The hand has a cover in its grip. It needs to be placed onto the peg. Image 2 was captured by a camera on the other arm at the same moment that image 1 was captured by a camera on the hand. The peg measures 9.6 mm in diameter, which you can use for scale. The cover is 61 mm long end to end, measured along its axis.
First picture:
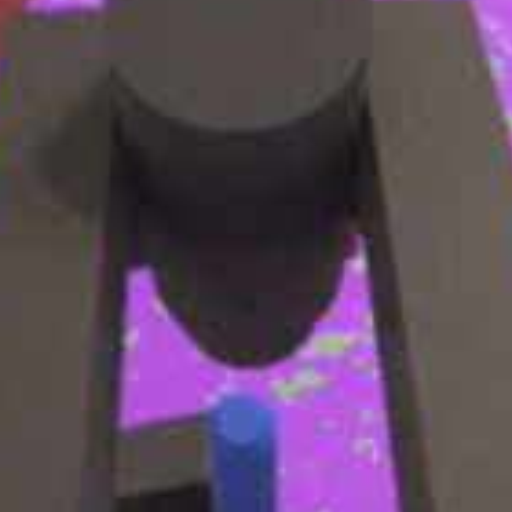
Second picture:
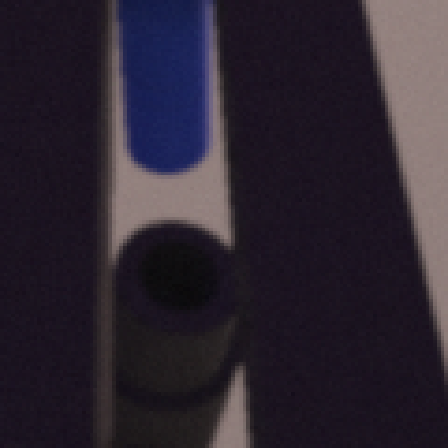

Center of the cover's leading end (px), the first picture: [249, 300]
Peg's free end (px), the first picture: [241, 420]
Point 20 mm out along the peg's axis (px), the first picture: [237, 342]
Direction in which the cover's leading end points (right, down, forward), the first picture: [0.01, 0.56, 0.83]
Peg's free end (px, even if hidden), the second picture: [168, 149]
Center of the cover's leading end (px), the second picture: [179, 275]
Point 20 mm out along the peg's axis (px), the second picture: [172, 252]
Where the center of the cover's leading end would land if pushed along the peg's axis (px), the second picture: [174, 136]
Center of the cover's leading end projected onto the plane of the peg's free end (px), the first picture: [253, 412]

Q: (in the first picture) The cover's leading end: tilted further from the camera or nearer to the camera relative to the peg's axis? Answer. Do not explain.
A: Further

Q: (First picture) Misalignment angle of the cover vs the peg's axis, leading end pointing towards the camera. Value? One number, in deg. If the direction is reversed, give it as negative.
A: -11

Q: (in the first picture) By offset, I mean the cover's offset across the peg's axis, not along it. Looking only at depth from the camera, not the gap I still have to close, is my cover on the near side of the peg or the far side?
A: It's on the far side.

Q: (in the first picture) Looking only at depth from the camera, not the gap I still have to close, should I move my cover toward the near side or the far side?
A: Toward the near side.

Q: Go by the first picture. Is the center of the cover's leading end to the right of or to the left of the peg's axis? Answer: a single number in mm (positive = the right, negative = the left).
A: 1.7

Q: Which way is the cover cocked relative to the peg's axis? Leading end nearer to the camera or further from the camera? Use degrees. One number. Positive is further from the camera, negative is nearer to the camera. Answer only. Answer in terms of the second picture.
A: 1

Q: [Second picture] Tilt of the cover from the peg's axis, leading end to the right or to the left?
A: Right

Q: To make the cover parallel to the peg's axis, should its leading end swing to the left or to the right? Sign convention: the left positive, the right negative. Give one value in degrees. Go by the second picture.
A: 10
